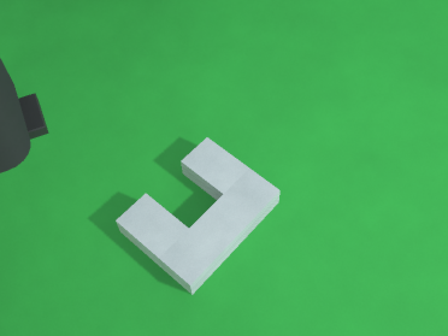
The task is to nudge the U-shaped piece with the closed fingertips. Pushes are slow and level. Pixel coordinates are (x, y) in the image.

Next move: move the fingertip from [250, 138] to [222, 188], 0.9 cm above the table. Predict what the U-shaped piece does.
It slides along with almost no turn.

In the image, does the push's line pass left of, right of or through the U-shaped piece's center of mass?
Through it

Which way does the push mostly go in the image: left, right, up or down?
down
